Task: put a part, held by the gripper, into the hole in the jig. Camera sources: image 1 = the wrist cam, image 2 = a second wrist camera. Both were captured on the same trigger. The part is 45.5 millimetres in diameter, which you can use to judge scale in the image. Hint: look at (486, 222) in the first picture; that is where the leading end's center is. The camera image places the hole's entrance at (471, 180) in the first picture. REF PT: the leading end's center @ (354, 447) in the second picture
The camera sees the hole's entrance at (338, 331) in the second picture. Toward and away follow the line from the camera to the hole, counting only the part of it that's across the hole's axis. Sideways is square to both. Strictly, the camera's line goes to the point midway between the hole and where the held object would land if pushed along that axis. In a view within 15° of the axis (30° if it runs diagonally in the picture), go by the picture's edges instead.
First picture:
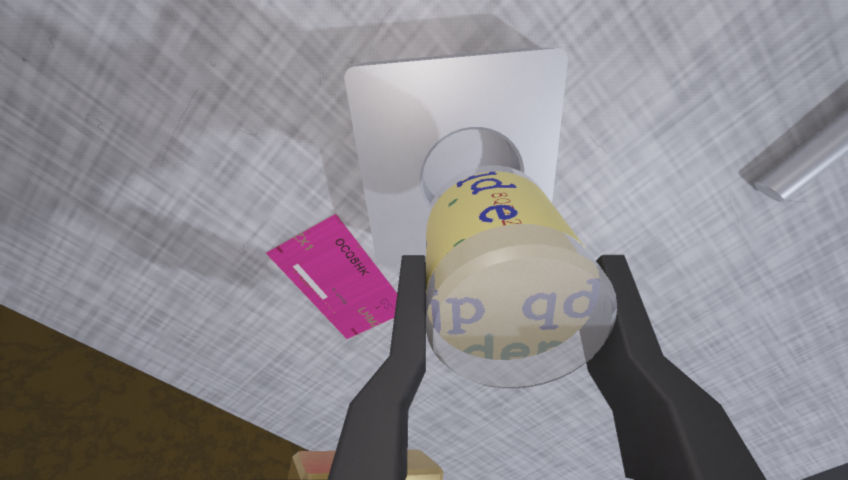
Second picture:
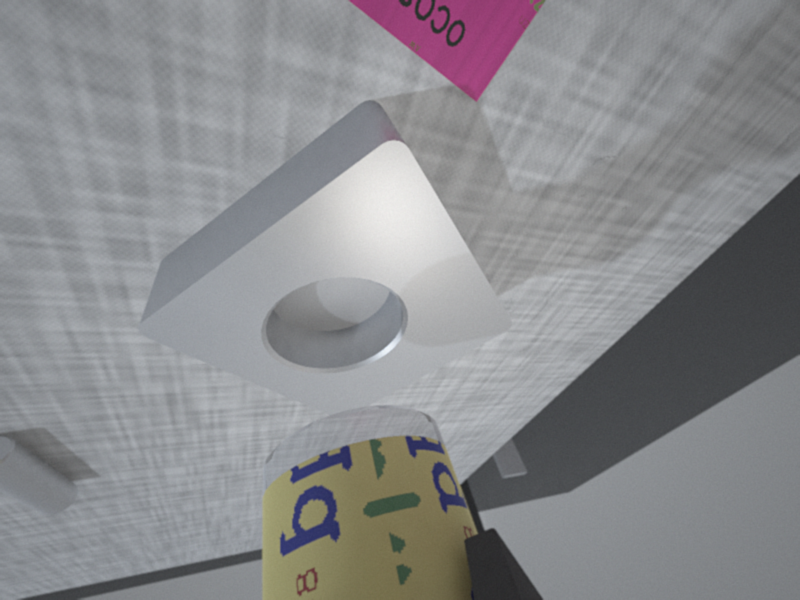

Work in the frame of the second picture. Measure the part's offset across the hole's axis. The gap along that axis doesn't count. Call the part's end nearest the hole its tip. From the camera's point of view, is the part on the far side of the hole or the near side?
The near side
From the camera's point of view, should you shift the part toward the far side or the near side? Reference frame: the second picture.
The far side
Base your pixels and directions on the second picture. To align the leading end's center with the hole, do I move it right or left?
Right
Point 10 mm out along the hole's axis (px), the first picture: (474, 188)
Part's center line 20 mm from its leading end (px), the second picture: (370, 533)
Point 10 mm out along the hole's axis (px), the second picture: (342, 355)
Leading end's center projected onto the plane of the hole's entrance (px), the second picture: (336, 329)
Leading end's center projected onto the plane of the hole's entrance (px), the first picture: (471, 183)
